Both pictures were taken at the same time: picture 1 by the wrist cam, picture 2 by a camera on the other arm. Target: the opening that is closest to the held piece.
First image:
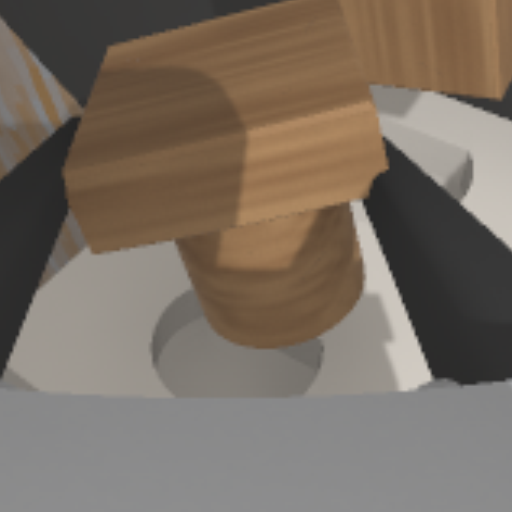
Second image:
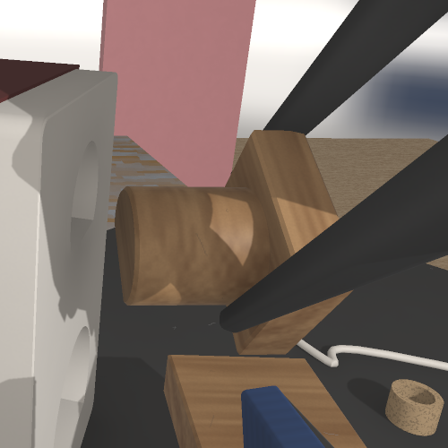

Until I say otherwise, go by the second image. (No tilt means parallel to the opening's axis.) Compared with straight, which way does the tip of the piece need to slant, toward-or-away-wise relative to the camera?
Away from the camera
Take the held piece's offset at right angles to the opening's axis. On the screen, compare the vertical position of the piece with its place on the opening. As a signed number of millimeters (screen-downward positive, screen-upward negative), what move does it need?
-12.5 mm
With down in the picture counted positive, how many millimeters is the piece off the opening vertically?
12.5 mm
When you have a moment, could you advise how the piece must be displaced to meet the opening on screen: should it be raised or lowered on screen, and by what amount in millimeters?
Raised, 12.5 mm
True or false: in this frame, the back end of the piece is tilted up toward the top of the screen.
True
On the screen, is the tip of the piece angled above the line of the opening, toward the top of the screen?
No
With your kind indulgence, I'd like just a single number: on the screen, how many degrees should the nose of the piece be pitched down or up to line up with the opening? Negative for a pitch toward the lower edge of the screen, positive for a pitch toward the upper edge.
+8°
